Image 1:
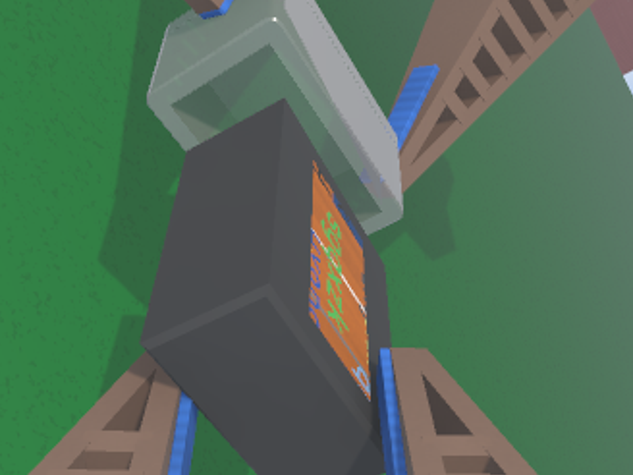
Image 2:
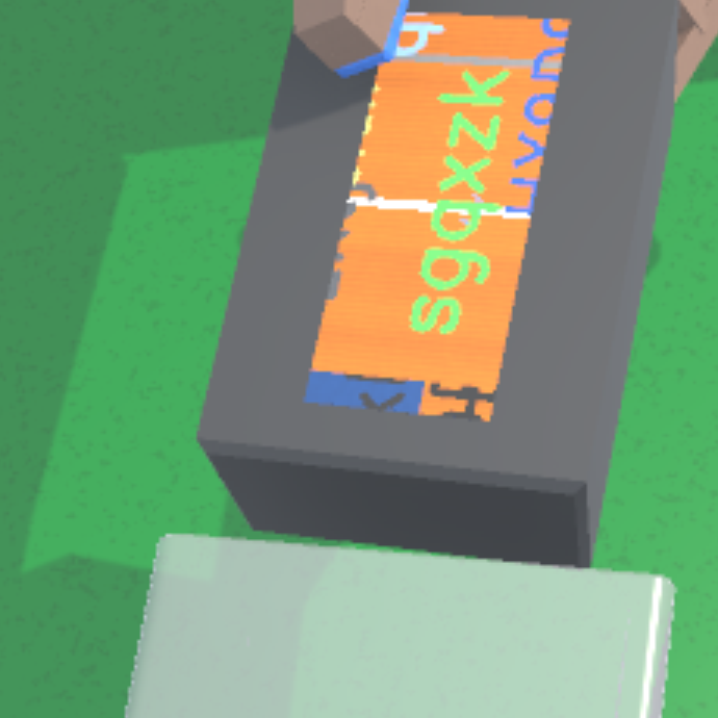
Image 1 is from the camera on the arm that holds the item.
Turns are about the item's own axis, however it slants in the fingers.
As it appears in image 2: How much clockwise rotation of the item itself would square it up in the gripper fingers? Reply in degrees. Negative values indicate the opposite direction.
-31
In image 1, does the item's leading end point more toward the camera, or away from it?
Away
